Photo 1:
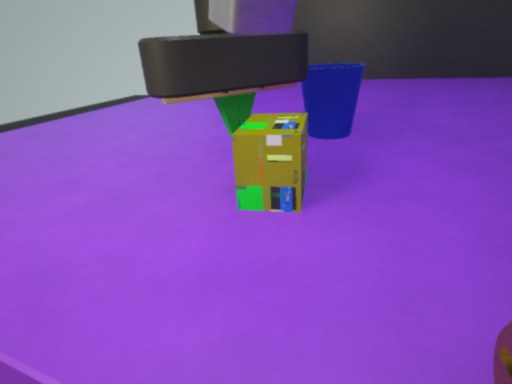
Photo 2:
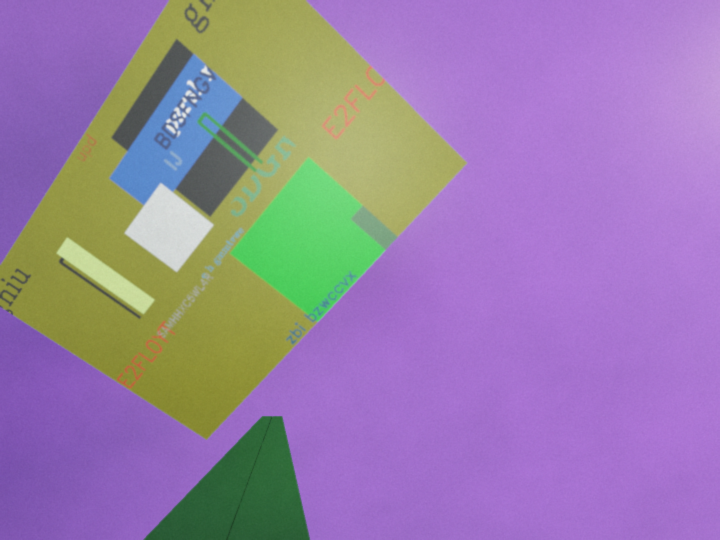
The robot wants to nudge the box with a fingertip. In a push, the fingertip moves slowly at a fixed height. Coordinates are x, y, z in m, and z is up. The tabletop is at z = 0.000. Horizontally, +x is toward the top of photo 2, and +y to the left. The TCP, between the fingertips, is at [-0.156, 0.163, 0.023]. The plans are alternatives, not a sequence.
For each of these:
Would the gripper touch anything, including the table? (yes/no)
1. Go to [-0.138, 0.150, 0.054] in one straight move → no
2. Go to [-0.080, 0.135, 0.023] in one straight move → yes
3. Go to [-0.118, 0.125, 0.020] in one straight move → no
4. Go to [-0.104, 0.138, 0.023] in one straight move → yes
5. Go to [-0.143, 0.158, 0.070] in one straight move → no
